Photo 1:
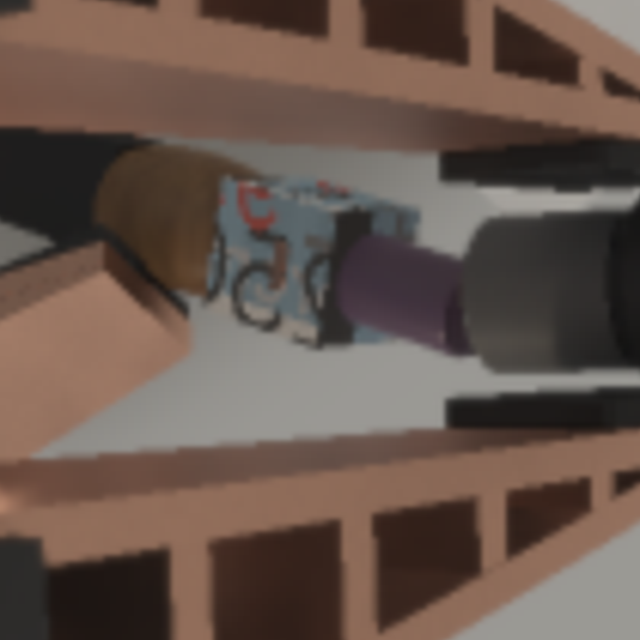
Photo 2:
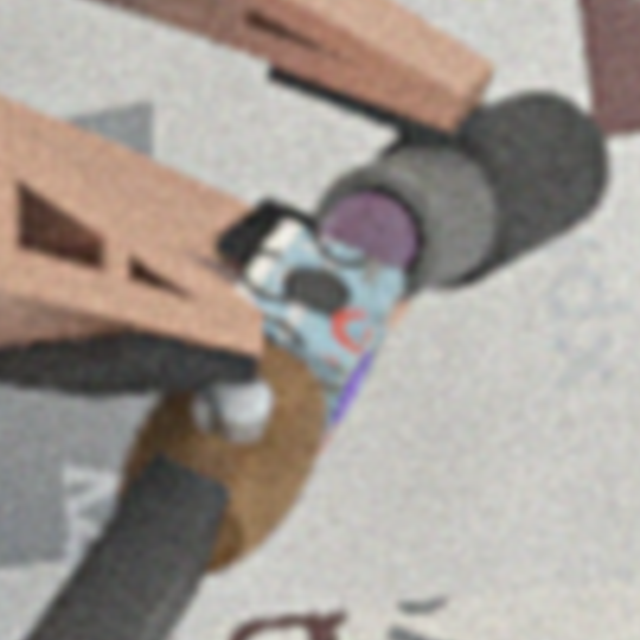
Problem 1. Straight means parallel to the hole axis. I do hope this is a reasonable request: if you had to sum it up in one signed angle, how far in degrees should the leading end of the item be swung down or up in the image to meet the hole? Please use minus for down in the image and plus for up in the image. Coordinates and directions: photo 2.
-19°

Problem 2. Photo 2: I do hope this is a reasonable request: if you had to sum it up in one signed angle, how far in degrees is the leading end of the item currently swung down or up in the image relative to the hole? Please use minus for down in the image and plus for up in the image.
+19°

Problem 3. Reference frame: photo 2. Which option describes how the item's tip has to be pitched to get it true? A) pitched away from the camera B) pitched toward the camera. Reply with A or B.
A

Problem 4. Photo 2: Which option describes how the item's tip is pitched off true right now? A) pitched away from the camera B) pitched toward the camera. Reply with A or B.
B

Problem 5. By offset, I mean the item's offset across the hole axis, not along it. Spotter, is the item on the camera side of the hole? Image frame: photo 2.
Yes
